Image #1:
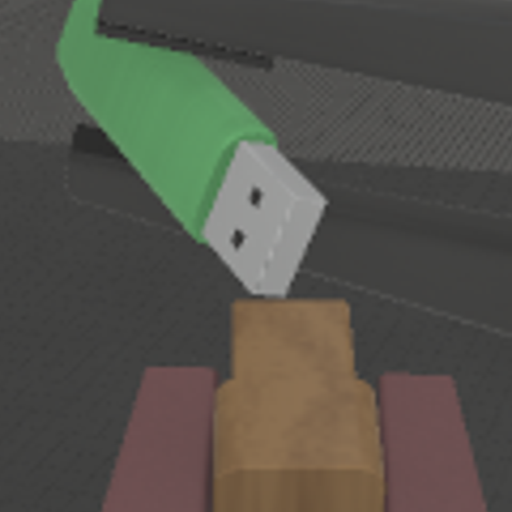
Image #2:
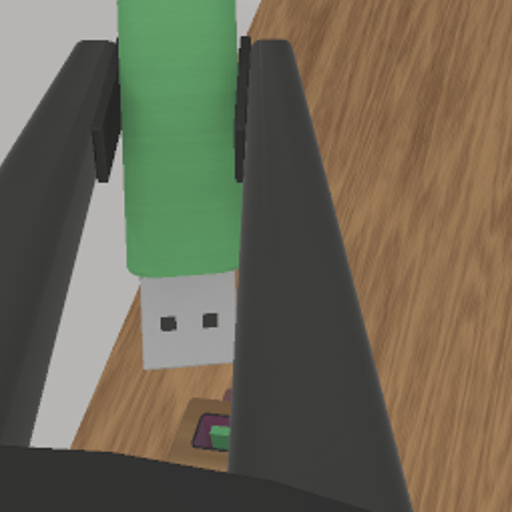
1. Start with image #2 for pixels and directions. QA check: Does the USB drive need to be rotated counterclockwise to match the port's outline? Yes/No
No
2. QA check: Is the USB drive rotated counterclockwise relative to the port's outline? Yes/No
Yes
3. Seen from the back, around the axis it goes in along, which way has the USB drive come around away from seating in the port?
Counterclockwise
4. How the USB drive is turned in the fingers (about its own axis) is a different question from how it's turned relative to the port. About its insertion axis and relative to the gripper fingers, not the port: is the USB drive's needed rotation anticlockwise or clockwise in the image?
clockwise
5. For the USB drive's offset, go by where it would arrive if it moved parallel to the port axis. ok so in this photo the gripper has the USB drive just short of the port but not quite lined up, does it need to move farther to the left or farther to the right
farther to the right
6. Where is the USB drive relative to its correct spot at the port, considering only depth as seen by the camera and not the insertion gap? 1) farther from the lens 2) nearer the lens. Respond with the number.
1
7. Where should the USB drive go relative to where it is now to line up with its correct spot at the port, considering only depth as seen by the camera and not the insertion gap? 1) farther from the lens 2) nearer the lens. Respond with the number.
2
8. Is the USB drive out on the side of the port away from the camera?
Yes
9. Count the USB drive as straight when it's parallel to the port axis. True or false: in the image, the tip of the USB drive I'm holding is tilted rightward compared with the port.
False
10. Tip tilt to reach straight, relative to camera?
27° away from the camera.
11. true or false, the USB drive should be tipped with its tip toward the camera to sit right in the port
false
